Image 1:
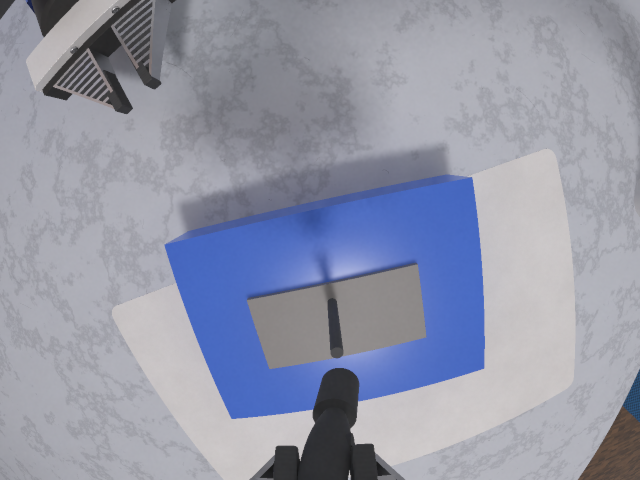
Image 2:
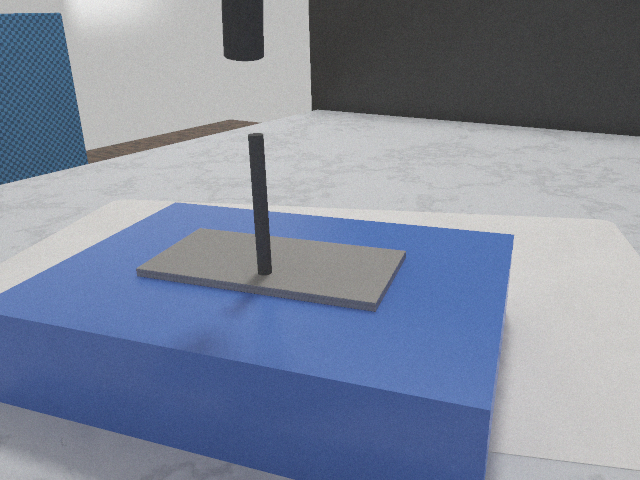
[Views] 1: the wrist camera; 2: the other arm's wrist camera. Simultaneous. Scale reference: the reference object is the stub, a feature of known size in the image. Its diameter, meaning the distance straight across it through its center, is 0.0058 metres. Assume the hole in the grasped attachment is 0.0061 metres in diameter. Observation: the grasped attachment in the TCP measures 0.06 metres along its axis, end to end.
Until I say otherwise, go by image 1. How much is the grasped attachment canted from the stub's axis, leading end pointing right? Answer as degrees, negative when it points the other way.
7.8

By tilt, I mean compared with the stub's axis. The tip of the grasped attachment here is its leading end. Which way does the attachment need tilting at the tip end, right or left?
Left

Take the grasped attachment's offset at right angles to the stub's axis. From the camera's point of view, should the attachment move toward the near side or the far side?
Toward the far side.

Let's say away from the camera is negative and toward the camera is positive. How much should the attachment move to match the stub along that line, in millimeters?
-3.8 mm

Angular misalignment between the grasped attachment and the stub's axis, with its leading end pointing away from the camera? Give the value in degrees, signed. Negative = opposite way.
6.7
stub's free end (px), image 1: [337, 352]
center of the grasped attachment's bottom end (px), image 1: [340, 383]
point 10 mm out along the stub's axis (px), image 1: [338, 365]
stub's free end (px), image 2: [255, 134]
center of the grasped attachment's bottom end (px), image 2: [243, 56]
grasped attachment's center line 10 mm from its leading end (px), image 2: [243, 26]
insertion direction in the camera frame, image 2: [0.03, 0.93, 0.37]
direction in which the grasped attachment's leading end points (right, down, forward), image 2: [-0.04, 0.86, 0.51]
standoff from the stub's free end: 27.8 mm
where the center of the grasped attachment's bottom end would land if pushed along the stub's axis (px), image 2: [249, 136]
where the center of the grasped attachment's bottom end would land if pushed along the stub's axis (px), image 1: [336, 345]
